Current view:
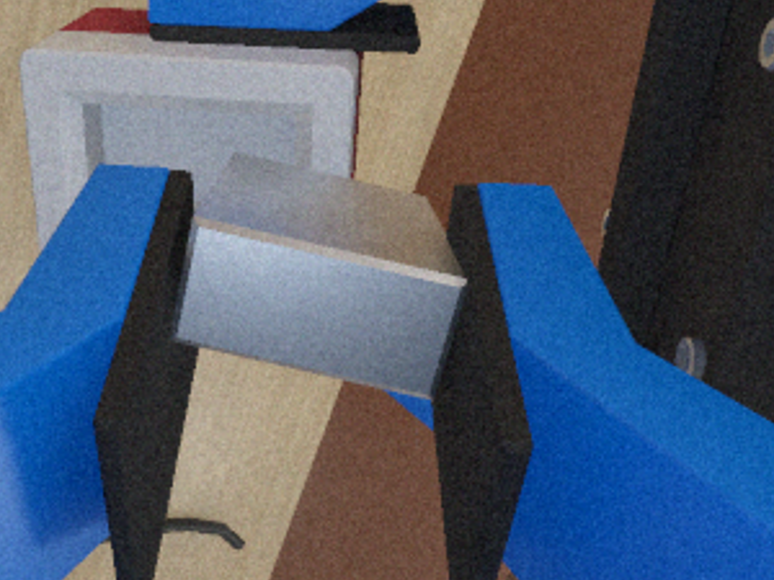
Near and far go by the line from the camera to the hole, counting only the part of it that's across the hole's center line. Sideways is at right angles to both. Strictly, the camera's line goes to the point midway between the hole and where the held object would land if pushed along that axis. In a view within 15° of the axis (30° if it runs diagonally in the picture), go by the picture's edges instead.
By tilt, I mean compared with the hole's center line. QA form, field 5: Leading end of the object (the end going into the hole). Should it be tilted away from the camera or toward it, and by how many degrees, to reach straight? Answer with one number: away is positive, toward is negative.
-11°
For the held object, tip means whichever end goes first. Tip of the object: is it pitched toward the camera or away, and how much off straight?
Away, 11°
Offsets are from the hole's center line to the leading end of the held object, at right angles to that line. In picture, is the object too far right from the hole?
Yes
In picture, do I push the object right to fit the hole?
No
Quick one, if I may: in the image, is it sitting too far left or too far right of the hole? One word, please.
right
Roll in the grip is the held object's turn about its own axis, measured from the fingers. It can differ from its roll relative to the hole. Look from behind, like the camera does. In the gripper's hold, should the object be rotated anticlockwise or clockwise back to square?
It should be rotated anticlockwise by 10 degrees.
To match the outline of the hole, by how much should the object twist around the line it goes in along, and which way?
Anticlockwise, 10°.
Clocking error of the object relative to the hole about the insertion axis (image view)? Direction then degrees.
CW 10 deg
